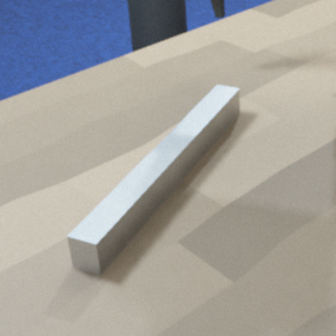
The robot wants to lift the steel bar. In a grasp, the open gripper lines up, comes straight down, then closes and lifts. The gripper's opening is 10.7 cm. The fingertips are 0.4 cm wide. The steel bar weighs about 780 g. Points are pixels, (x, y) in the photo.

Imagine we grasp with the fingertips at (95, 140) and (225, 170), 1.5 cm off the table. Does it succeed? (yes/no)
yes
